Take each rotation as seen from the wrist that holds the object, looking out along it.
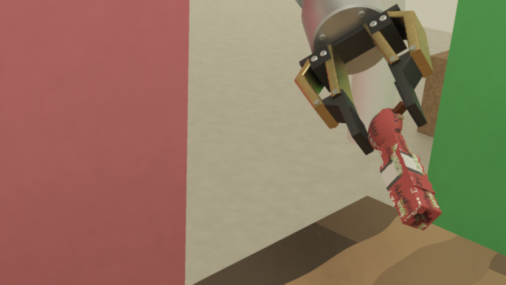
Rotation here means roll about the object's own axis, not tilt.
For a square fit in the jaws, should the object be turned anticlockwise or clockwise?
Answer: anticlockwise
